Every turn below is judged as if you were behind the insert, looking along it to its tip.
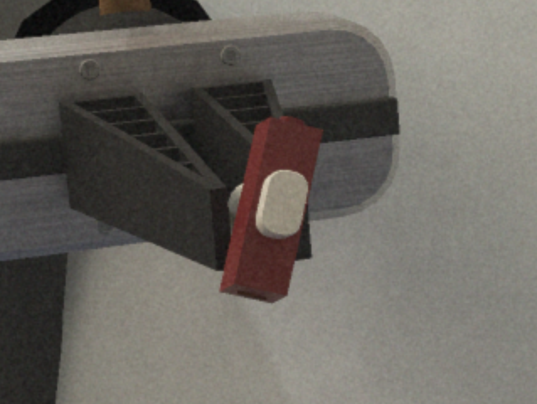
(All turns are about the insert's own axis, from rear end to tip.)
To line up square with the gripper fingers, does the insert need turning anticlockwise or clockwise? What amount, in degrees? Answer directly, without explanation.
20° clockwise
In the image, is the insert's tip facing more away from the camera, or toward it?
toward
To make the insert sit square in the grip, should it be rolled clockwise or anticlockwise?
clockwise
